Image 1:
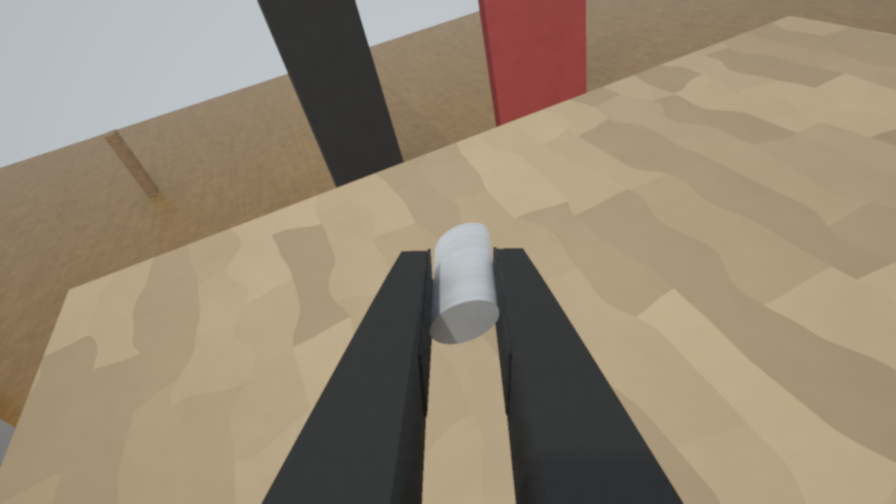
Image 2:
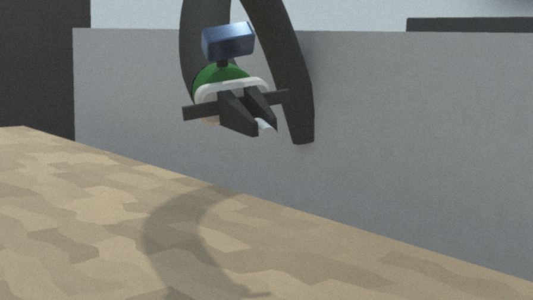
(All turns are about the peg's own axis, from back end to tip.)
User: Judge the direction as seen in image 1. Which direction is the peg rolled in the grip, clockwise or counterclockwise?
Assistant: counterclockwise
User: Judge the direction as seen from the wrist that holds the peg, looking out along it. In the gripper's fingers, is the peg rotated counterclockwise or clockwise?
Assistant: counterclockwise
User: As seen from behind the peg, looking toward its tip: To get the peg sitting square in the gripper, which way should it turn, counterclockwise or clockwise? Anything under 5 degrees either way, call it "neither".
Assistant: clockwise
